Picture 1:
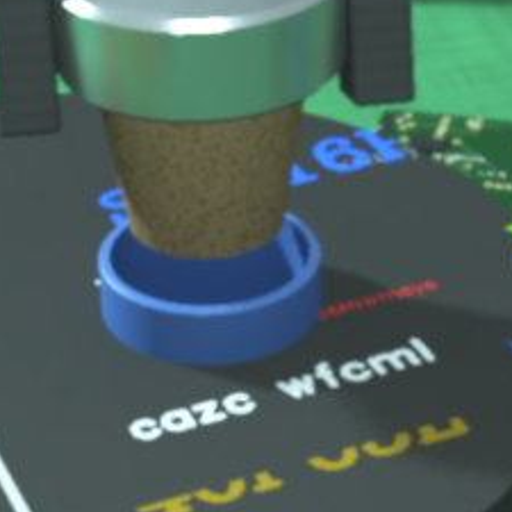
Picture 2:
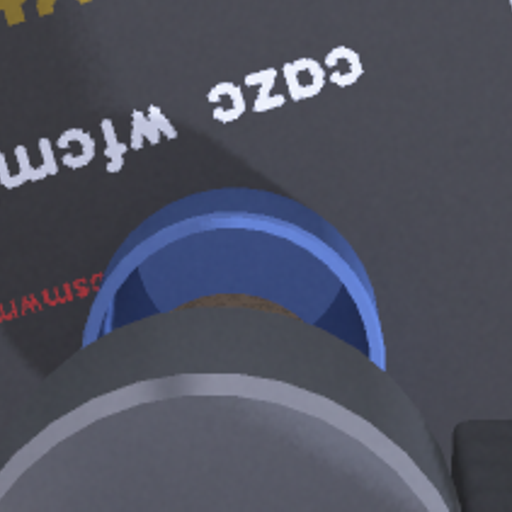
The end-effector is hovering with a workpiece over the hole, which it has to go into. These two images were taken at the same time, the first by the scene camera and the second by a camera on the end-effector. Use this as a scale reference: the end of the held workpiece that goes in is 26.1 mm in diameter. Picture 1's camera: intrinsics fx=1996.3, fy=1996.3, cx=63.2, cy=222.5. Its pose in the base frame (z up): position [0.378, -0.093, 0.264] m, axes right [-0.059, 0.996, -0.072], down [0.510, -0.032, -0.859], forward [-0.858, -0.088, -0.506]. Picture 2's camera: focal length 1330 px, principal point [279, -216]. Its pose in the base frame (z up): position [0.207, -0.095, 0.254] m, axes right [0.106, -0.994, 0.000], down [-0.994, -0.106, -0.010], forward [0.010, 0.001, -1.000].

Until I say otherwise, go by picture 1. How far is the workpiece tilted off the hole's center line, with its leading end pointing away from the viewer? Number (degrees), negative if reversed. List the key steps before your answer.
If it were straight, the workpiece would be seen about 59° from end-on
It's seen about 59° from end-on
Its tail end leans 59 - 59 = 0°
So: 0
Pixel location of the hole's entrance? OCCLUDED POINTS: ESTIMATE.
[209, 251]
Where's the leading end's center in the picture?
[206, 218]
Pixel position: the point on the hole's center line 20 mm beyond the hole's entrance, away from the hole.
[203, 117]
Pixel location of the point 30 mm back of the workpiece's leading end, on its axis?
[198, 10]
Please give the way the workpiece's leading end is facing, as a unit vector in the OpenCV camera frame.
[0.07, 0.86, 0.51]
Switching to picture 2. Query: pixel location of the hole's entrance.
[232, 366]
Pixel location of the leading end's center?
[230, 404]
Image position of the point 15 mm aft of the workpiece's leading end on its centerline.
[223, 488]
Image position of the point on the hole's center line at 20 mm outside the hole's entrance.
[223, 472]
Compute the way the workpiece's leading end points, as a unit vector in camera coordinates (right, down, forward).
[0.00, 0.01, 1.00]
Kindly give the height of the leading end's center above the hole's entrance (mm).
4.0 mm
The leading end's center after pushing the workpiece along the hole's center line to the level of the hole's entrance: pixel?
[232, 384]
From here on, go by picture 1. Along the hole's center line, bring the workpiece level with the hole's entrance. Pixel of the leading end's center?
[207, 244]
